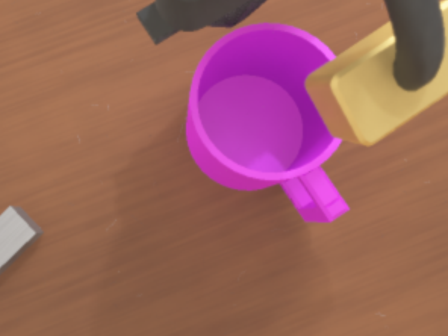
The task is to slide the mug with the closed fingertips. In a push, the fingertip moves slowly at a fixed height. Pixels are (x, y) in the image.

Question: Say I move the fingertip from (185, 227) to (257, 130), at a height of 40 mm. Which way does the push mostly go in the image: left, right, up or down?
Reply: up

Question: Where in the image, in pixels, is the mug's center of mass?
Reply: (260, 127)

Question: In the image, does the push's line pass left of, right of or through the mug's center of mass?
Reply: Through it

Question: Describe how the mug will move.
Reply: It slides along with almost no turn.
